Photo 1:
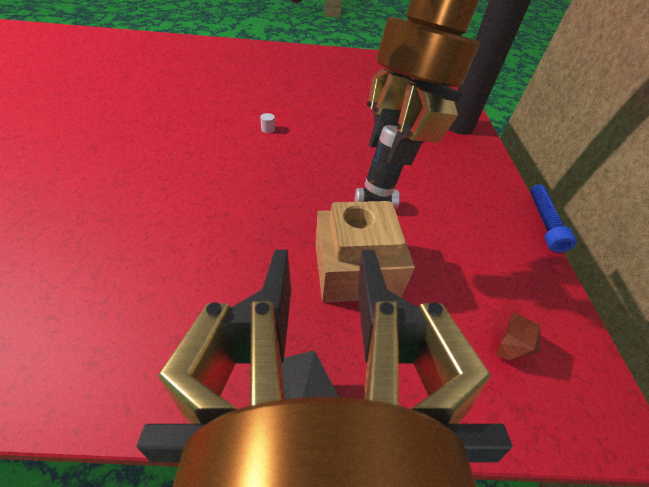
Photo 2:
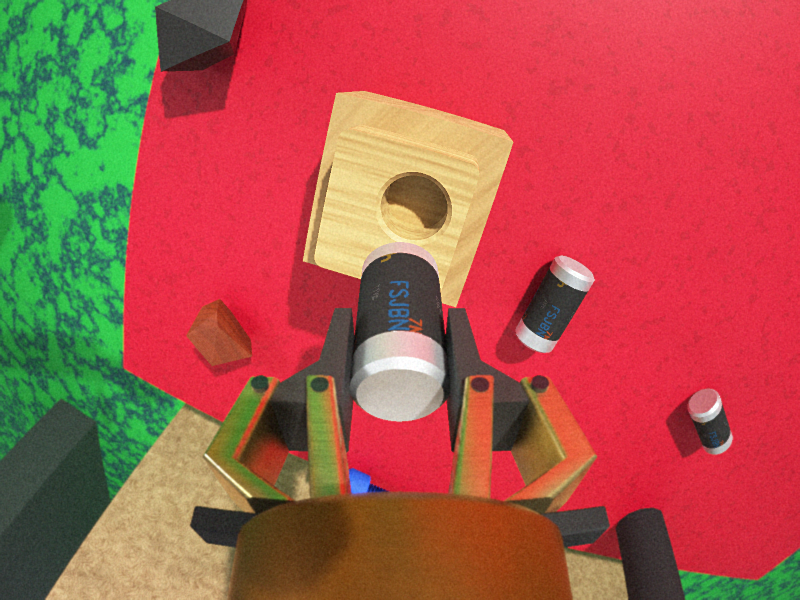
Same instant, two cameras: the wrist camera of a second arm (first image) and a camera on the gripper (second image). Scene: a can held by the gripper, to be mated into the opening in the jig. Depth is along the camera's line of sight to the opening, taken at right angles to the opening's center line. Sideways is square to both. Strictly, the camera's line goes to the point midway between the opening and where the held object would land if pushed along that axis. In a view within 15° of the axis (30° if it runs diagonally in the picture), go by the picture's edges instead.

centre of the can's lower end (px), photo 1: (378, 189)
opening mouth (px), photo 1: (359, 216)
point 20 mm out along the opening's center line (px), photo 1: (362, 202)
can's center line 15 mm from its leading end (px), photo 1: (383, 175)
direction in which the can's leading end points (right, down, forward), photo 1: [-0.22, 0.78, 0.59]
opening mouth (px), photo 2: (413, 209)
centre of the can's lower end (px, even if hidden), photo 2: (399, 270)
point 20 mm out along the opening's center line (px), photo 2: (406, 223)
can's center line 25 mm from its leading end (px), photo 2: (399, 316)
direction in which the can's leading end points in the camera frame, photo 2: [0.00, -0.64, 0.76]
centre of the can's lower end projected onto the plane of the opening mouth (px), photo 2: (411, 241)
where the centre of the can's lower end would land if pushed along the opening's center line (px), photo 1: (372, 214)
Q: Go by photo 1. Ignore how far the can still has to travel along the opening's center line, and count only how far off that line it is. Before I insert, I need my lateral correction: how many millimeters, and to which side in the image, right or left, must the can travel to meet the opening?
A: 12 mm, left
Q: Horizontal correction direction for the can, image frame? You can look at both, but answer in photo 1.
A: left
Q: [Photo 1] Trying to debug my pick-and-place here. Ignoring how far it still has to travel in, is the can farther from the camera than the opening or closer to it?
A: Farther
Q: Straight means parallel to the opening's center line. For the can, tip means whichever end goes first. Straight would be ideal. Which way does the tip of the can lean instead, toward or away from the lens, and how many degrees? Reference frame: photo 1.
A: Toward the lens, 14°
